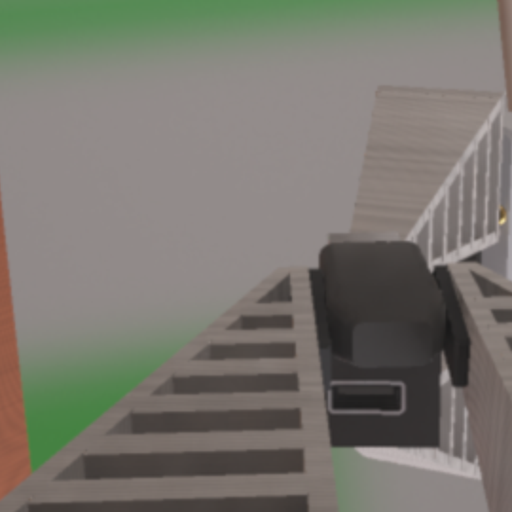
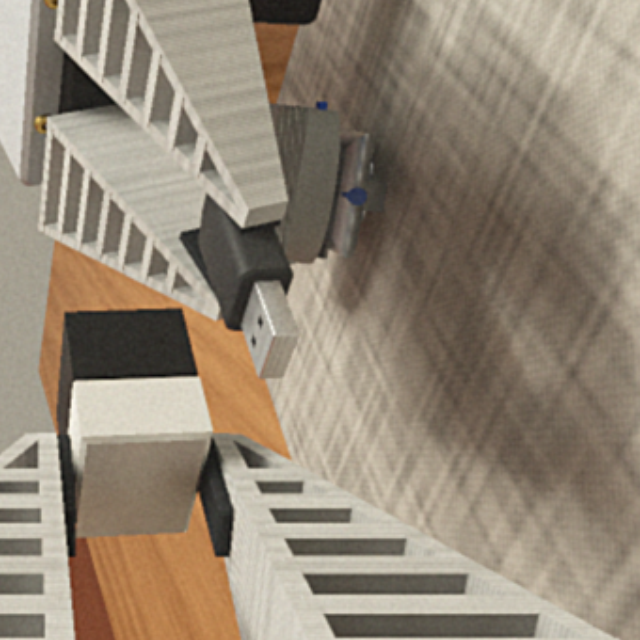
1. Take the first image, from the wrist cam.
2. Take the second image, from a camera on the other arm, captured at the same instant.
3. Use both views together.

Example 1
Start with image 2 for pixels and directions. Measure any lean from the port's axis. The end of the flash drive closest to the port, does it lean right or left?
It leans right.
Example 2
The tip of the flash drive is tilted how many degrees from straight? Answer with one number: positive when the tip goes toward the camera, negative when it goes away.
-3°
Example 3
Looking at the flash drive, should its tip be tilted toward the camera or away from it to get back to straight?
toward
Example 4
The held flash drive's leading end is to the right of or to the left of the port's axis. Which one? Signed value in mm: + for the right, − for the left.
26.1
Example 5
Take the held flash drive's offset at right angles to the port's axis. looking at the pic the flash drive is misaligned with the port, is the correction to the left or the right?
to the left
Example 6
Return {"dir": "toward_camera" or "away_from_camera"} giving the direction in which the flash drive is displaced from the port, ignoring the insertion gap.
{"dir": "away_from_camera"}
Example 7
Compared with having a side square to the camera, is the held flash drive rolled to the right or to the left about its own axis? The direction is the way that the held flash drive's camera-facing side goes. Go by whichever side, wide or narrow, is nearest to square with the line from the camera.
Right
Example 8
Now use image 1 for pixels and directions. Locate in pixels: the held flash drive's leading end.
(362, 244)
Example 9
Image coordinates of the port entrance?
(366, 397)
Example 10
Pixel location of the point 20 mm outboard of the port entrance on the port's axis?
(374, 454)
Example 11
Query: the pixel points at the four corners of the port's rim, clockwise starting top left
(331, 383), (402, 384), (401, 411), (330, 410)
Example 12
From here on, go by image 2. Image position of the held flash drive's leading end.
(279, 357)
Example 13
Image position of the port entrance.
(116, 363)
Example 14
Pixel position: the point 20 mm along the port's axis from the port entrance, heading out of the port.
(100, 276)
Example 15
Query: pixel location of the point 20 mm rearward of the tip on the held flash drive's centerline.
(247, 269)
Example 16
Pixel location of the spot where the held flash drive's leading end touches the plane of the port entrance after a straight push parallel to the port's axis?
(280, 362)
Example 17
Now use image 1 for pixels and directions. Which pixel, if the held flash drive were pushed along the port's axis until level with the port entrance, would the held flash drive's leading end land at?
(362, 243)
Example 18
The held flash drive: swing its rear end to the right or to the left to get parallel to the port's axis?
Left
